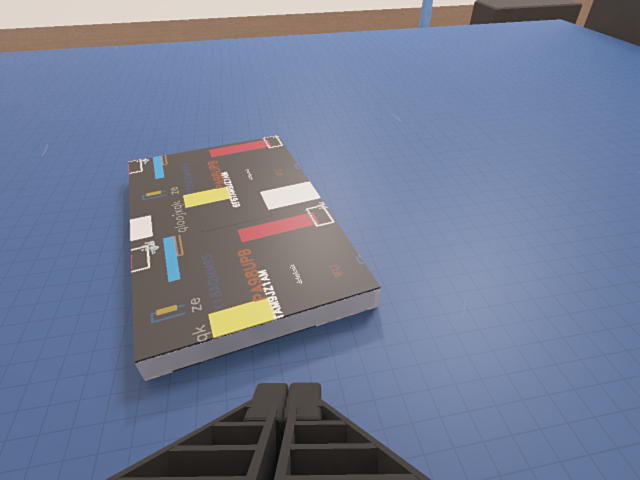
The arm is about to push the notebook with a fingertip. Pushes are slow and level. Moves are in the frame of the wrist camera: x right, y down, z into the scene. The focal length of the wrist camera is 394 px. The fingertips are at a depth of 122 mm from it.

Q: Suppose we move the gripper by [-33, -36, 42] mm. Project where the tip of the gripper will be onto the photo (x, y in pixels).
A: [216, 282]

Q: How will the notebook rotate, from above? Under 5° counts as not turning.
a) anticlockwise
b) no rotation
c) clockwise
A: c

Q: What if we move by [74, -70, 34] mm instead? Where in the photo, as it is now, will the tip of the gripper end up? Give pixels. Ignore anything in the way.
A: [482, 196]
